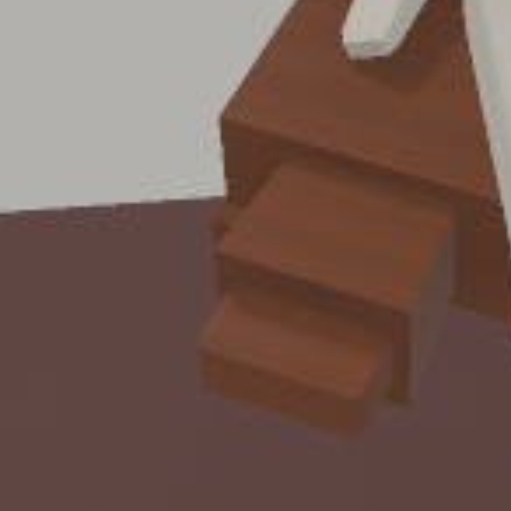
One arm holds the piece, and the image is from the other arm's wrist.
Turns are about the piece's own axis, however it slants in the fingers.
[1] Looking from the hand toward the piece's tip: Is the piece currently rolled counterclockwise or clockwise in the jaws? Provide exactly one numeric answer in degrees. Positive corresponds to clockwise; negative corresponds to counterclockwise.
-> -25
